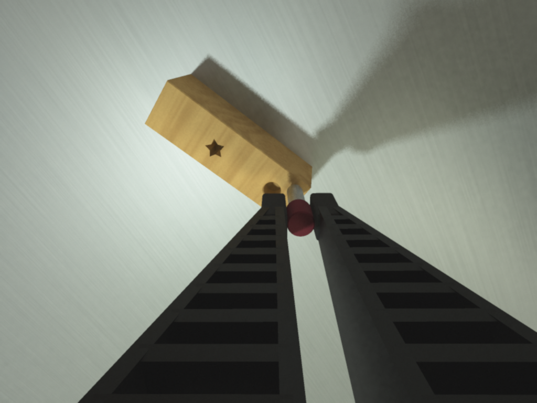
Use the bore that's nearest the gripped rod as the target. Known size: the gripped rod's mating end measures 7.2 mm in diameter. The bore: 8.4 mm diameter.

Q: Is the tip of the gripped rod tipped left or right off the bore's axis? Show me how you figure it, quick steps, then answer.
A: Tip at (294, 191)
30 mm back along its center line: (299, 218)
If it were straight, that would be at (289, 225)
The difference has a component of 8.6 px right
At about 2.71 px/mm, that's 8.6 / 2.71 = 3.2 mm
Its rear end leans asin(3.2 / 30) = 6° that way, so its tip points left
So: left
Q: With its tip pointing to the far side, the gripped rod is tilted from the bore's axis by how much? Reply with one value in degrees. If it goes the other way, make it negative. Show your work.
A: Tip at (294, 191)
30 mm back along its center line: (299, 218)
If it were straight, that would be at (289, 225)
The difference has a component of 8.4 px to the near side
At about 2.33 px/mm, that's 8.4 / 2.33 = 3.6 mm
Its rear end leans asin(3.6 / 30) = 7° that way, so its tip points to the far side
So: +7
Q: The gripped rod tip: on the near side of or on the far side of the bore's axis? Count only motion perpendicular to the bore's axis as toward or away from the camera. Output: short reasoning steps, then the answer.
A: Tip at (294, 191), bore at (272, 190)
Gap along the axis ≈ 2.6 mm
Pushed straight in, it lands at (295, 189)
Its miss has a component of 6.4 px to the near side
Scale that way ≈ 1.94 px/mm
Offset = 6.4 / 1.94 = 3.3 mm
So: near side
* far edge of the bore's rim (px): (270, 198)
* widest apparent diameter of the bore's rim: 18 px
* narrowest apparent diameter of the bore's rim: 16 px
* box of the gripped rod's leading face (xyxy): [286, 184, 302, 198]
